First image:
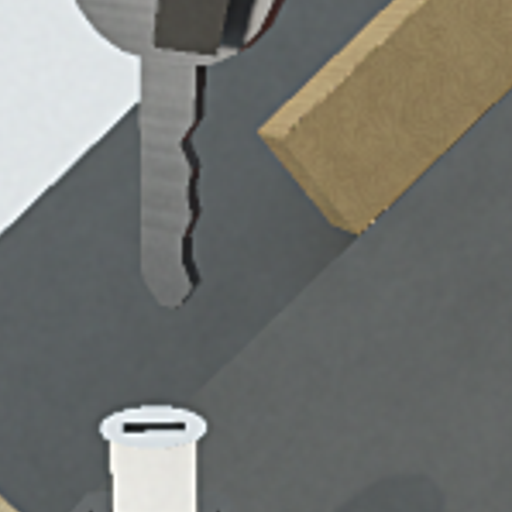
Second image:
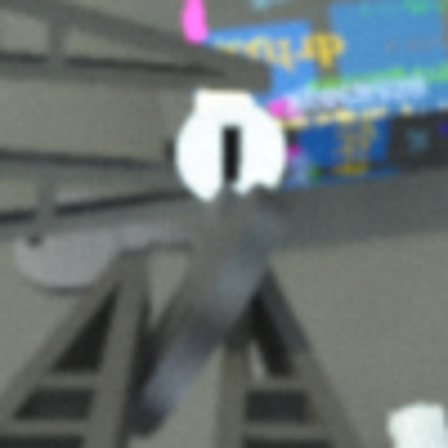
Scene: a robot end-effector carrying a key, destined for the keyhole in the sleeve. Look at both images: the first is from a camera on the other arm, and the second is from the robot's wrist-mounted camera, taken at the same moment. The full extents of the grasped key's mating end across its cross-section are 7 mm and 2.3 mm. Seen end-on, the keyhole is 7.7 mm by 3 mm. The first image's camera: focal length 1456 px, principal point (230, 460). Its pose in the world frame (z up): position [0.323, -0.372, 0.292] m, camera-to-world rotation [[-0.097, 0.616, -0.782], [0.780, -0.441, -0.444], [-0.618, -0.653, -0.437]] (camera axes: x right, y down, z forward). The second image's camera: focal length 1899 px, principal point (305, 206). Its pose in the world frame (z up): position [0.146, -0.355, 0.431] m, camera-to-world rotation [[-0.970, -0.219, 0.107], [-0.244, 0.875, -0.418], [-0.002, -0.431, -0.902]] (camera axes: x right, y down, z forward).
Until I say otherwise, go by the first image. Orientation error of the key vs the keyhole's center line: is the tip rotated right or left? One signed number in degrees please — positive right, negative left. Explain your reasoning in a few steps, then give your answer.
Tip at (172, 303)
20 mm back along its center line: (172, 134)
If it were straight, that would be at (170, 131)
The difference has a component of 2.1 px right
At about 9.06 px/mm, that's 2.1 / 9.06 = 0.2 mm
Its rear end leans asin(0.2 / 20) = 1° that way, so its tip points left
Answer: -1
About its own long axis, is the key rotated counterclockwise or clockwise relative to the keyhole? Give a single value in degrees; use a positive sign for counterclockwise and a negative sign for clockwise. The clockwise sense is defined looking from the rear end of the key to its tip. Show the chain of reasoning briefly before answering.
Across its tip, its midline runs from (165, 301) to (180, 305)
Matched to the keyhole, that would run from (163, 303) to (181, 303)
So it's rolled about 32° clockwise
Answer: -32
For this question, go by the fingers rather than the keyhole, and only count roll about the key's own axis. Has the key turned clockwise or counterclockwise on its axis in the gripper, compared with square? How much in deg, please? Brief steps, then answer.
Across its tip, its midline runs from (165, 301) to (180, 305)
Square in the fingers, that would run from (163, 303) to (181, 303)
So it's rolled about 32° clockwise
Answer: clockwise, 32 degrees
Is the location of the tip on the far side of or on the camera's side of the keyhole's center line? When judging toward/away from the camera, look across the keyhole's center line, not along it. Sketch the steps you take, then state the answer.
The first image: tip at (172, 303), keyhole at (153, 427)
The second image: tip at (217, 203), keyhole at (231, 152)
Let g be the gap along the axis, d the offset away from the first image's camera, and s the offset to the right in the first image
s ≈ 2.5 mm
In the first image it looks 14.4 mm out along the axis: 0.92 g + 0.39 d = 14.4
In the second image it looks -2.9 mm across the axis (right is positive): 0.96 d - 0.26 s = -2.9
Solving: g = 16.6 mm, d = -2.3 mm
Answer: camera's side
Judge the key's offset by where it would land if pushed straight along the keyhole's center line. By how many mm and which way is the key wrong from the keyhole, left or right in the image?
2.5 mm right
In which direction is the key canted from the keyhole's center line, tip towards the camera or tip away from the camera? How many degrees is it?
away, 5 degrees
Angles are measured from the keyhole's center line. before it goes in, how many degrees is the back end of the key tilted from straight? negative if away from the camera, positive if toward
+5°
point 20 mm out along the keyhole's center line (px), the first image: (150, 270)
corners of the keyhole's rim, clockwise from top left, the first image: (122, 423), (184, 421), (185, 431), (122, 433)
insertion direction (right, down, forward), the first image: [0.00, 0.91, 0.41]
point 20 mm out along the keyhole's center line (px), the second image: (239, 189)
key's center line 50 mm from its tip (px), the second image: (195, 336)
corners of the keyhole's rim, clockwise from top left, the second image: (219, 122), (243, 122), (242, 183), (218, 183)
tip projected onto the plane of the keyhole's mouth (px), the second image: (212, 172)
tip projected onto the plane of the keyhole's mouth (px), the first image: (174, 434)
